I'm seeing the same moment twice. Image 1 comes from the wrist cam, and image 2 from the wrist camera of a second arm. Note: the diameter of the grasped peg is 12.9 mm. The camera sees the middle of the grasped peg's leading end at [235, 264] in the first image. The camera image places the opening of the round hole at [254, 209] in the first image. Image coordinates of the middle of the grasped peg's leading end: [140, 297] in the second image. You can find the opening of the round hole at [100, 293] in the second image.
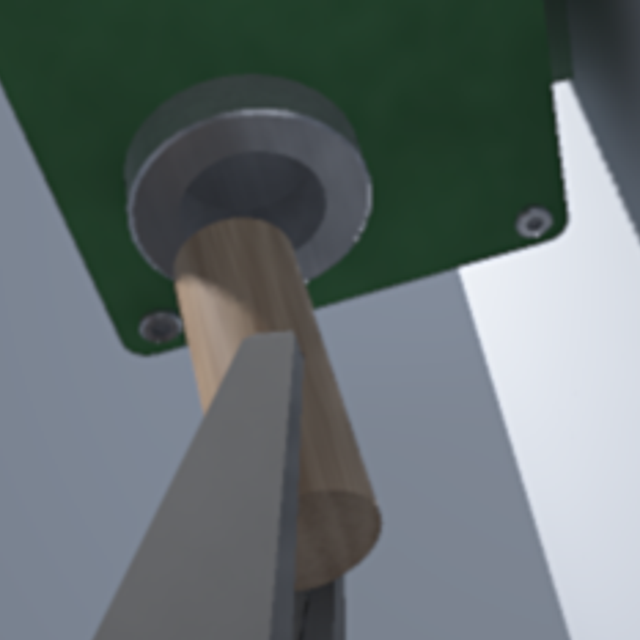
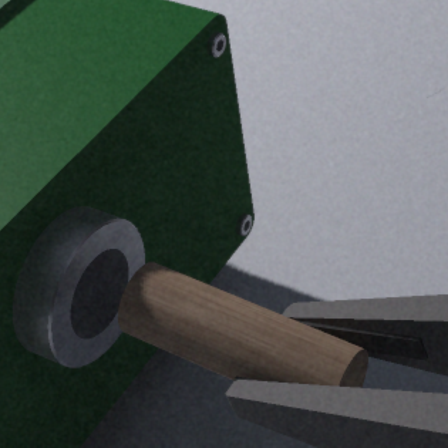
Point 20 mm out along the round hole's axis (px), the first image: [277, 319]
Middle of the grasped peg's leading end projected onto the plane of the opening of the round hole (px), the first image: [226, 216]
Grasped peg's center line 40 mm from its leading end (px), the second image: [345, 385]
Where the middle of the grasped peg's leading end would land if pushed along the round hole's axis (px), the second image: [97, 280]
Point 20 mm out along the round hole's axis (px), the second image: [194, 330]
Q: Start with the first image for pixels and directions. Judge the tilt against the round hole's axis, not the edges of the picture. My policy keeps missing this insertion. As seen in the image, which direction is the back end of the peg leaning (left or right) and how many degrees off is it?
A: Right, 3 degrees
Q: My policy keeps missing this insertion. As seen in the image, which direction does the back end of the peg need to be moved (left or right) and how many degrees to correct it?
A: Left, 3 degrees
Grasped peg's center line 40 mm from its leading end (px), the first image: [308, 535]
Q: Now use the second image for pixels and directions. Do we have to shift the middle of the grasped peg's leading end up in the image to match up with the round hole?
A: No
